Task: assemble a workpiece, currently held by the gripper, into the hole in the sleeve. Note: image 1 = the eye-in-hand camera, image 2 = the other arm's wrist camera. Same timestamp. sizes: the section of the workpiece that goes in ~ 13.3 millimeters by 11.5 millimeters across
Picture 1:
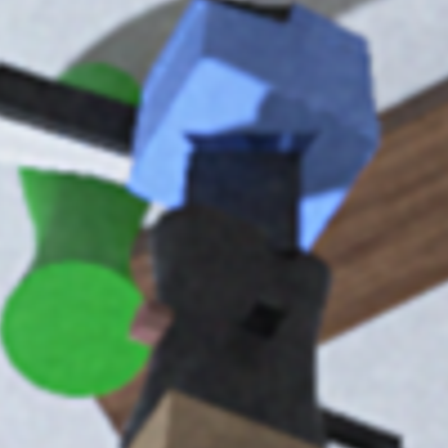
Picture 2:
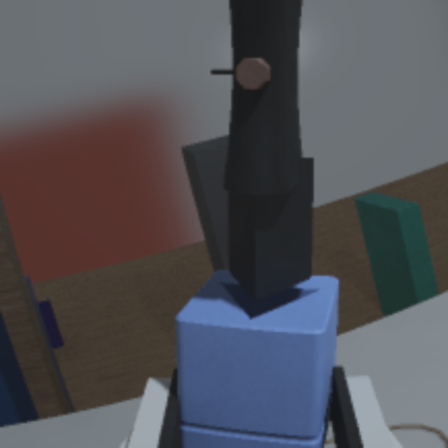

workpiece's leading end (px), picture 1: [245, 175]
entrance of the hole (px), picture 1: [252, 165]
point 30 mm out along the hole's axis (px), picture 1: [244, 329]
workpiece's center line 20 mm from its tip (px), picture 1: [240, 281]
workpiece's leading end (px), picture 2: [265, 284]
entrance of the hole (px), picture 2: [263, 296]
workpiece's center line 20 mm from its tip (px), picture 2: [266, 156]
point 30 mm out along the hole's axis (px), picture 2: [266, 103]
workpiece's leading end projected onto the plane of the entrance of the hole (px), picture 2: [264, 298]
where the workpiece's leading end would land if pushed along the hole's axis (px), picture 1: [245, 165]
